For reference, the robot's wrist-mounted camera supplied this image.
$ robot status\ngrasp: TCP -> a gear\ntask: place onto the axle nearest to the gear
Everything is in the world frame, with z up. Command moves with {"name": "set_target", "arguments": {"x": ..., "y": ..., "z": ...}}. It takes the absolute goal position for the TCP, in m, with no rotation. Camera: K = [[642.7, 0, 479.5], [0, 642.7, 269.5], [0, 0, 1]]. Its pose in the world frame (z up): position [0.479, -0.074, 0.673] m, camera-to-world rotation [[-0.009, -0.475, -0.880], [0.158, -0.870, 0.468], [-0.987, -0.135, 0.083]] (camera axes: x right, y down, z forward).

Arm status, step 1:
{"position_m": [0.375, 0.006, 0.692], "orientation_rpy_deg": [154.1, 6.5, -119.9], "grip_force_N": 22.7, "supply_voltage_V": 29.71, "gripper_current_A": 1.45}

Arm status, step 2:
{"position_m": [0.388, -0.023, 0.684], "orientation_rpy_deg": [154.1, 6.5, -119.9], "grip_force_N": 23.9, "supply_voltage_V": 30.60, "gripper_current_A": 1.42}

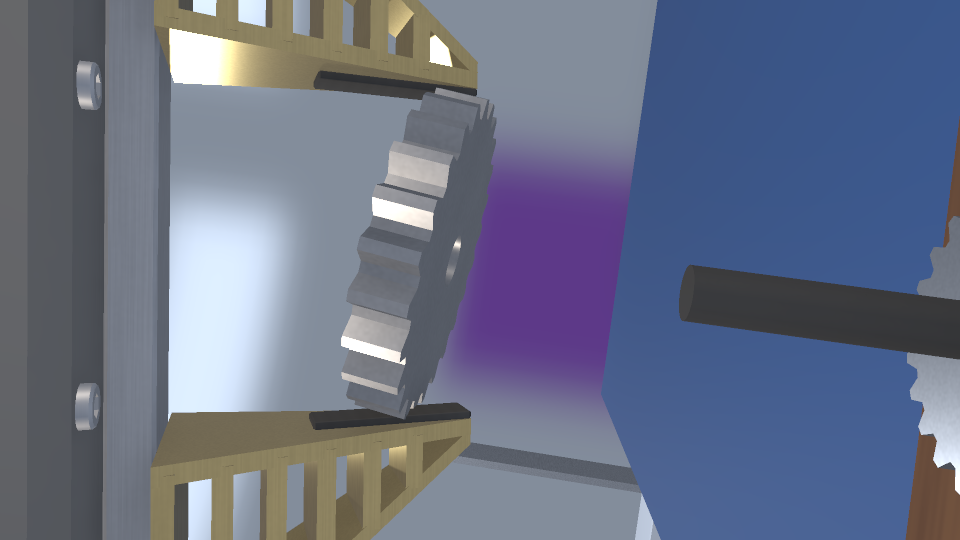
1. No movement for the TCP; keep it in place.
{"name": "set_target", "arguments": {"x": 0.388, "y": -0.023, "z": 0.684}}
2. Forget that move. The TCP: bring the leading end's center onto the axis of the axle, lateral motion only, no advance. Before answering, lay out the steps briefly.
Now at [0.388, -0.023, 0.684]
Move by [0.004, -0.002, 0.000]
x: 0.388 + 0.004 = 0.392
y: -0.023 - 0.002 = -0.025
z: 0.684 + 0.000 = 0.684
Final answer: {"name": "set_target", "arguments": {"x": 0.392, "y": -0.025, "z": 0.684}}
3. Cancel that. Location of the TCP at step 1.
[0.375, 0.006, 0.692]
